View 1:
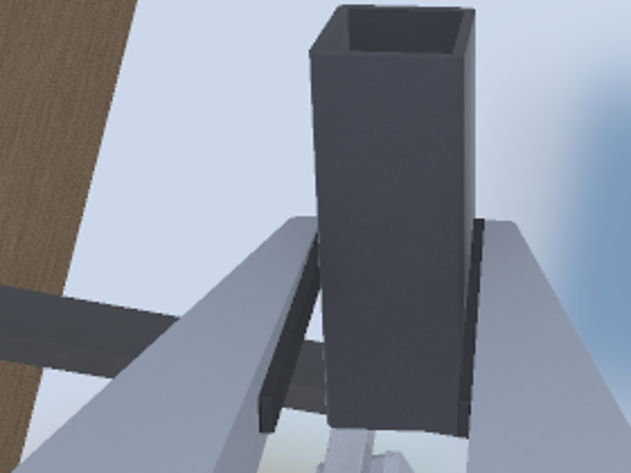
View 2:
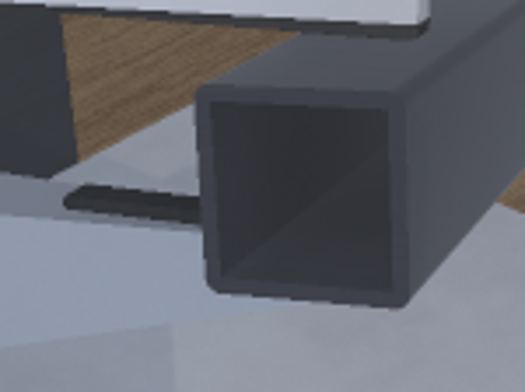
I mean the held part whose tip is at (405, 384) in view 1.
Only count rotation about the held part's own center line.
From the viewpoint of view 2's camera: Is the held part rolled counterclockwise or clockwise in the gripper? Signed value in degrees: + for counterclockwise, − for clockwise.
+2
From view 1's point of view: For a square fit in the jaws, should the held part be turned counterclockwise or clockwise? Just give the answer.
Counterclockwise
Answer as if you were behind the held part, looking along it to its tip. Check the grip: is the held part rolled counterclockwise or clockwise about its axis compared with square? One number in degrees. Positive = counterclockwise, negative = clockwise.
-2
